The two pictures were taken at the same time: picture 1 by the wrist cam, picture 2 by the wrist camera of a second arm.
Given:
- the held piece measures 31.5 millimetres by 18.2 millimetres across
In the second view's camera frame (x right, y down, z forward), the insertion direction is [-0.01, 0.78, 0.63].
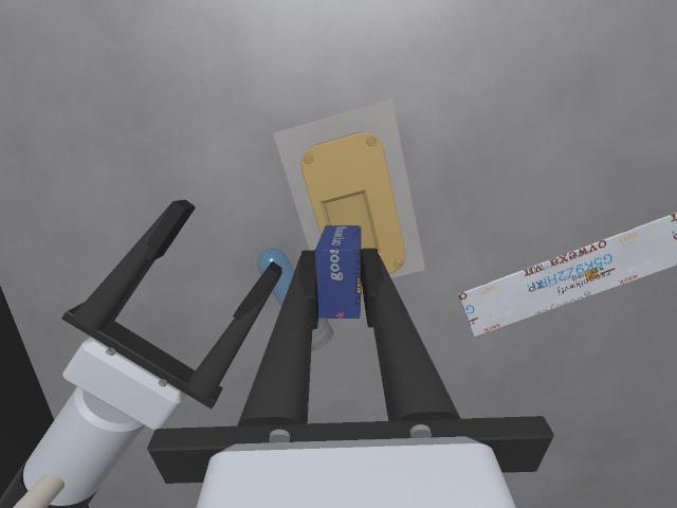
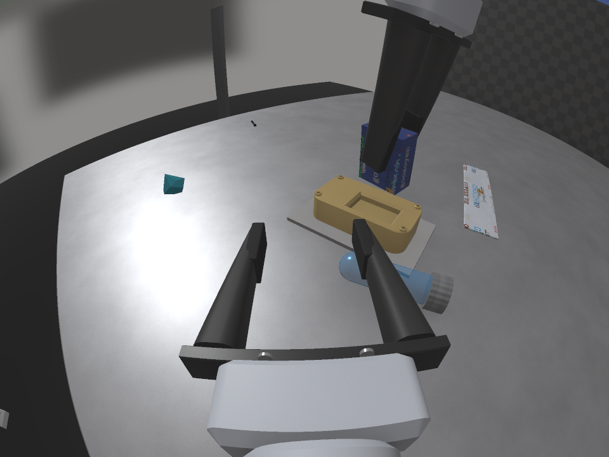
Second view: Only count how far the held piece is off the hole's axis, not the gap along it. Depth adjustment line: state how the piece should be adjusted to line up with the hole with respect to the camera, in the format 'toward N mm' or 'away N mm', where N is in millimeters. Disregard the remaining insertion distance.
away 7.4 mm
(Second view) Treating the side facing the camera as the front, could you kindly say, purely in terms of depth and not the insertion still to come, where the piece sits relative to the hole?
In front of it
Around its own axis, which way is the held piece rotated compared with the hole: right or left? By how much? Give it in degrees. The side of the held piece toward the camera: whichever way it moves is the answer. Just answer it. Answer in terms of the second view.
13.2° left
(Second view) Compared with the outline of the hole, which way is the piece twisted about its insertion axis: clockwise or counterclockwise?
It's twisted clockwise.
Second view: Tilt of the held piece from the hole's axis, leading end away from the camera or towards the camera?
away
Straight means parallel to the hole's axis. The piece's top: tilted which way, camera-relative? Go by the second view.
Toward the camera.
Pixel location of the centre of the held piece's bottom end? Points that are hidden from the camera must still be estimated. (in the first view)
[343, 254]
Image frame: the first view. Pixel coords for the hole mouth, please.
[351, 228]
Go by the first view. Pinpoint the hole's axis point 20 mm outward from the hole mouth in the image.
[352, 238]
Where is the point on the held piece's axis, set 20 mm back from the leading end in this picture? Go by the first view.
[341, 268]
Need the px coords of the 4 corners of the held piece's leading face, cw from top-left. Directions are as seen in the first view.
[325, 225], [361, 225], [361, 282], [327, 282]
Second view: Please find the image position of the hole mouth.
[375, 207]
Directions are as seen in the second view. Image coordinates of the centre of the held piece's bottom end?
[383, 181]
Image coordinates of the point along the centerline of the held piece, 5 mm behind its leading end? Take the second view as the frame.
[384, 174]
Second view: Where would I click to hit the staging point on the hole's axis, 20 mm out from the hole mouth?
[379, 184]
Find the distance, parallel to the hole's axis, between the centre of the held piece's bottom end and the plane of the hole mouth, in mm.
27.7 mm
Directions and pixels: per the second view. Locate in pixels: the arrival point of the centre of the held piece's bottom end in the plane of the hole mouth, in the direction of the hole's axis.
[377, 212]
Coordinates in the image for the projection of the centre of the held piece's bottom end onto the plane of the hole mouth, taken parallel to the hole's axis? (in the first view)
[343, 238]
